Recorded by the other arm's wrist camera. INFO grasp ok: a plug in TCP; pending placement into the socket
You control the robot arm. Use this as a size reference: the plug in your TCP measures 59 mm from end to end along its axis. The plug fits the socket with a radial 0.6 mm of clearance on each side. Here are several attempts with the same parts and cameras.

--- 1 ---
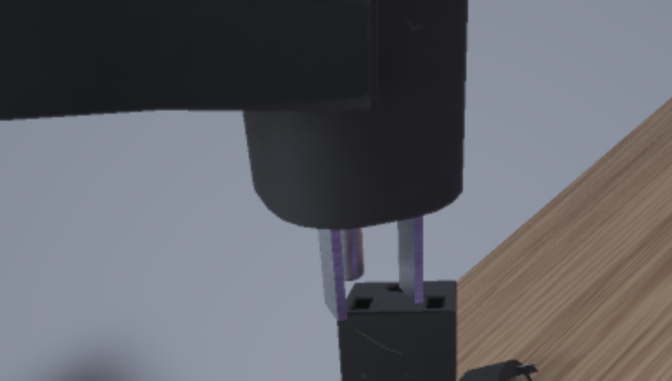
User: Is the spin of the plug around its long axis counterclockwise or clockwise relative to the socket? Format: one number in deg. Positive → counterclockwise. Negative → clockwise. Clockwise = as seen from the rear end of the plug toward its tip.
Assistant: 27
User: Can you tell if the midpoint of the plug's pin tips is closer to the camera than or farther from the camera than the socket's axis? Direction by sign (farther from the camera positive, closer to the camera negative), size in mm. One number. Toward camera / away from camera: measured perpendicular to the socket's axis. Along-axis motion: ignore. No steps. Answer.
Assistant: -11
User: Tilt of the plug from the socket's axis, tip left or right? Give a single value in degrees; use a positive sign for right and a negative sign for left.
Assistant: 0
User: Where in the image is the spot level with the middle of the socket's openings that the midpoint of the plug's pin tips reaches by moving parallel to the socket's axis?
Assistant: (364, 313)

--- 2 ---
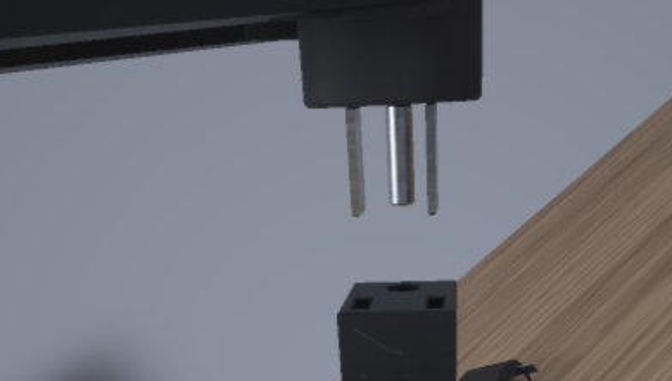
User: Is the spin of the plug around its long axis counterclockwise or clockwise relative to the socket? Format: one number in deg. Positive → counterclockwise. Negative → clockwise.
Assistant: -1
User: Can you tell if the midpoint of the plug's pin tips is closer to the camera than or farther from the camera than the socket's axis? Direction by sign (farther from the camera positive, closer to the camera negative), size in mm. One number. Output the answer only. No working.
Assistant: 4
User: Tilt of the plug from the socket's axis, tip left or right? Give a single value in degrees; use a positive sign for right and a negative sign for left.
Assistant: 0
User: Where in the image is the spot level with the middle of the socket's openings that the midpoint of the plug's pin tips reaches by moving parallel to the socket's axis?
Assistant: (401, 289)

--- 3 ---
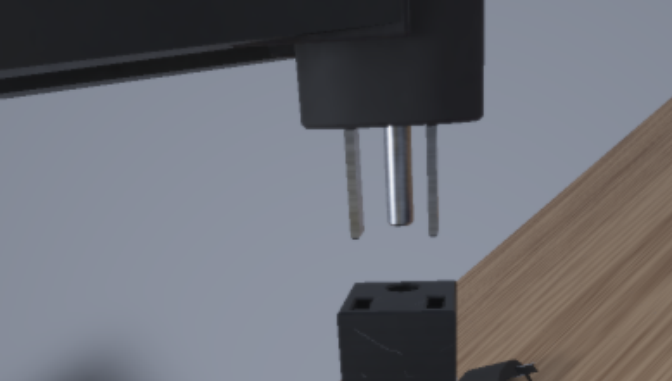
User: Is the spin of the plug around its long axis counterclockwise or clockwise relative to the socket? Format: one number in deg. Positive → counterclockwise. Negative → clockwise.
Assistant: 0
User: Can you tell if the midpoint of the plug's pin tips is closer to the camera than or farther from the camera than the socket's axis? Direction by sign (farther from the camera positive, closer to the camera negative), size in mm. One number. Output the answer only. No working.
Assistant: 0
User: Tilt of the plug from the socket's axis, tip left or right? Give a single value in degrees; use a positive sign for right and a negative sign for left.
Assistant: 0
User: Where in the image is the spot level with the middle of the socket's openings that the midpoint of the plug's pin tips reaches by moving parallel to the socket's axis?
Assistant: (400, 295)

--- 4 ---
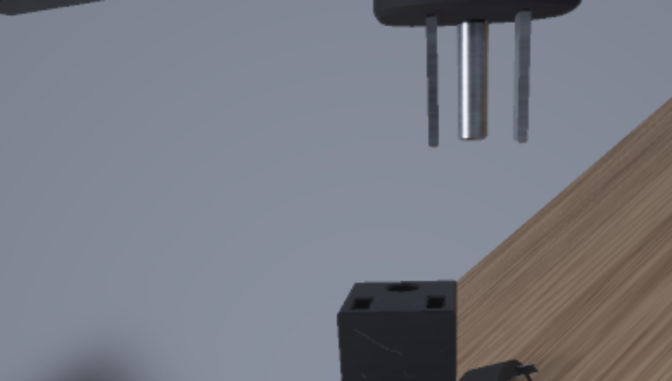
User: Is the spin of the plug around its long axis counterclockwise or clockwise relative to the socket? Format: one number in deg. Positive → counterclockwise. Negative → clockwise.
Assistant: 2
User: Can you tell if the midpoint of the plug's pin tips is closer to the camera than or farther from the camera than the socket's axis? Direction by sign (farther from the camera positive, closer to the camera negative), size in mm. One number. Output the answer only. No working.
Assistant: -8
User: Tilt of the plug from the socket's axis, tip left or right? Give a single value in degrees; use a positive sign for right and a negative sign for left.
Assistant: 0
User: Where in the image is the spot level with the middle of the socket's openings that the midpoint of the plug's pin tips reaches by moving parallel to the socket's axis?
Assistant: (474, 304)

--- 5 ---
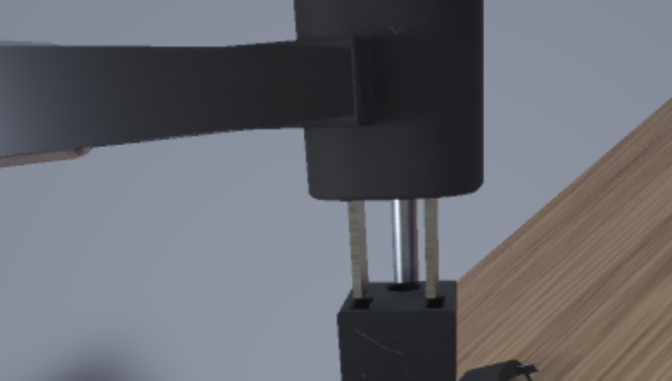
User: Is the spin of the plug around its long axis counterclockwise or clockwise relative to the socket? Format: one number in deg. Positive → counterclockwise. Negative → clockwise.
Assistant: -5
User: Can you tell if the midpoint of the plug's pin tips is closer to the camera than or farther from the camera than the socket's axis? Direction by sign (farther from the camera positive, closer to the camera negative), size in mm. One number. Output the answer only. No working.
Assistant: 3
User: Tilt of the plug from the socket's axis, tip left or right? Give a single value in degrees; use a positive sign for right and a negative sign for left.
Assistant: 0
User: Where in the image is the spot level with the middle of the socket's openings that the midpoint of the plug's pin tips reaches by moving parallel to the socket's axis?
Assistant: (401, 291)

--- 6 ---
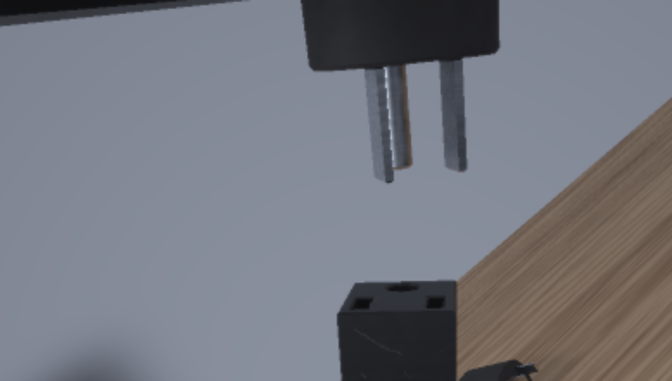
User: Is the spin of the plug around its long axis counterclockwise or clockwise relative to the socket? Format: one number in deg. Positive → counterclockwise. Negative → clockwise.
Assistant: 23
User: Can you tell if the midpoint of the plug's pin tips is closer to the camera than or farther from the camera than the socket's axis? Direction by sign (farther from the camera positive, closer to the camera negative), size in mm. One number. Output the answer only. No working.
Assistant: 4
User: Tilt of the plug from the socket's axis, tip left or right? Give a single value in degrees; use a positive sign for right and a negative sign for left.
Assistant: 3
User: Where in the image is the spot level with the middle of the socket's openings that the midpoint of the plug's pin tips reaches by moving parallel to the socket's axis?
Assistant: (414, 289)

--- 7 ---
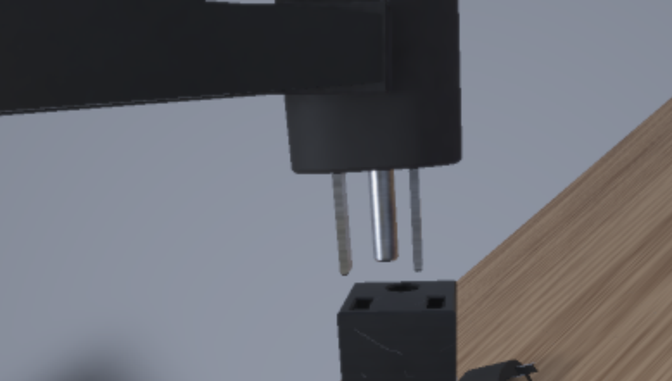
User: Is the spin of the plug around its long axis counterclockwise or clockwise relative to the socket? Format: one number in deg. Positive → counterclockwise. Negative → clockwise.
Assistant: 2
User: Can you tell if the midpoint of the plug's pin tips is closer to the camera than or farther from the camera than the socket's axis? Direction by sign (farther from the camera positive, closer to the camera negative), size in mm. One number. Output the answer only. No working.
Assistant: 5
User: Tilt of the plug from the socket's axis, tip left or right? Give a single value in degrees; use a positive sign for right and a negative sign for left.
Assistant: 1
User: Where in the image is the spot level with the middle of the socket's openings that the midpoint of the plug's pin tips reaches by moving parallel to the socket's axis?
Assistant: (385, 289)

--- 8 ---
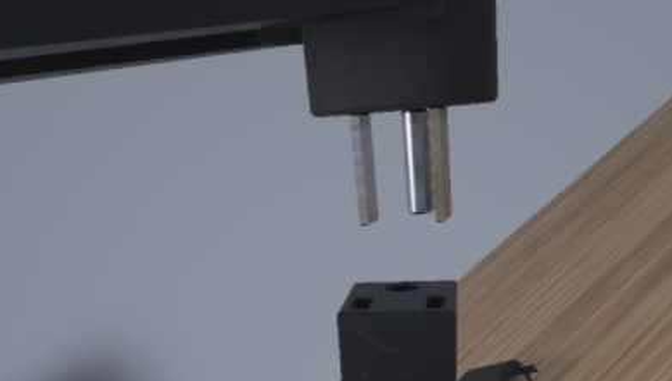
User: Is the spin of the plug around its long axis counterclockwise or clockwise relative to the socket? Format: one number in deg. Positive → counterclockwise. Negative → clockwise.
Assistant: -10
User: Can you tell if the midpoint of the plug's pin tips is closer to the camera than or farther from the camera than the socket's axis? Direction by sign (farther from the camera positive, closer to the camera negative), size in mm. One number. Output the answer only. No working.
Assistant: 0
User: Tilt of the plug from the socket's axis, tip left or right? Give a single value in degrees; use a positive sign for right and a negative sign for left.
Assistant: 2
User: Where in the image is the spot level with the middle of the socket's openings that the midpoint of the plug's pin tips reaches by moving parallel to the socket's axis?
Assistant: (415, 294)
